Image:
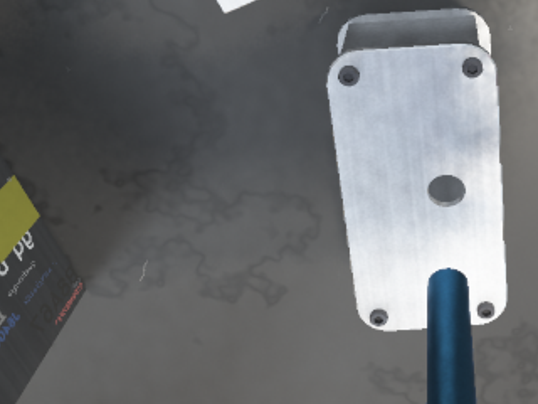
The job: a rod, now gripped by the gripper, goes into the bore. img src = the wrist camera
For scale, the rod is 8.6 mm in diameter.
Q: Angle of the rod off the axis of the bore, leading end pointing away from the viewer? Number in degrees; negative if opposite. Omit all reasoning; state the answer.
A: 0.0

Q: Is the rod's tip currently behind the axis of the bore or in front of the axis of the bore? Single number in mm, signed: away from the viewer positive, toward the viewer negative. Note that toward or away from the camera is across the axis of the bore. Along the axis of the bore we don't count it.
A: 7.6

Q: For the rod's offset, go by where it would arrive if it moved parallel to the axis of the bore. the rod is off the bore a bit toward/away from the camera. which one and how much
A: away, 7.6 mm
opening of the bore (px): (446, 190)
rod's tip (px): (447, 284)
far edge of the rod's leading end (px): (448, 300)
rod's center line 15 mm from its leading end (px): (449, 344)
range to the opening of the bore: 16.9 cm
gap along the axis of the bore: 21.2 mm
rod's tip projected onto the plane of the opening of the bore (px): (445, 217)
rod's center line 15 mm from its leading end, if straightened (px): (449, 344)
